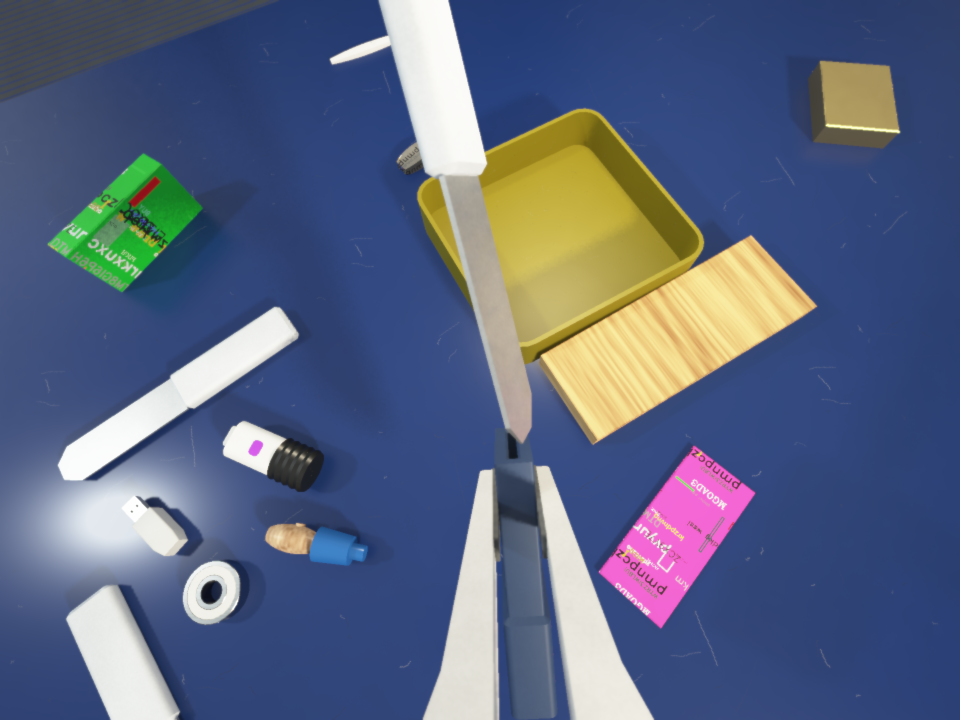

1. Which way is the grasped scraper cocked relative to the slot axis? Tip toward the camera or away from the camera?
Away
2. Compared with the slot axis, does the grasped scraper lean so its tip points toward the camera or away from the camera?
Away
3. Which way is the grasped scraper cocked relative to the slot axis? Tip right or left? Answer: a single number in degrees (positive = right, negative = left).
9
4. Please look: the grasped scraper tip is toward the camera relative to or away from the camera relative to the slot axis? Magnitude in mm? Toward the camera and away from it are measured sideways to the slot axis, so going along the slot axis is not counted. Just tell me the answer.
Toward, 2 mm
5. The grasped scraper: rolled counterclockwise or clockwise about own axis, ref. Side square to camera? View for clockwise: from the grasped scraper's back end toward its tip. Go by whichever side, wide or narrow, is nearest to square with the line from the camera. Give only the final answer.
Clockwise
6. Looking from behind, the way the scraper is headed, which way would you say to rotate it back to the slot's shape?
Counterclockwise.
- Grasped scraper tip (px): (525, 435)
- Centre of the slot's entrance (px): (512, 443)
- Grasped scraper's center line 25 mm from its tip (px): (505, 353)
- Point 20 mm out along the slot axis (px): (506, 376)
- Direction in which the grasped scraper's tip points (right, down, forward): [0.25, 0.93, 0.25]
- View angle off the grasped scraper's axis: 65 degrees
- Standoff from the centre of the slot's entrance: 3 mm
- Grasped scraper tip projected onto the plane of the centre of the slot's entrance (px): (526, 444)
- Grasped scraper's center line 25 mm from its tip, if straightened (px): (519, 349)
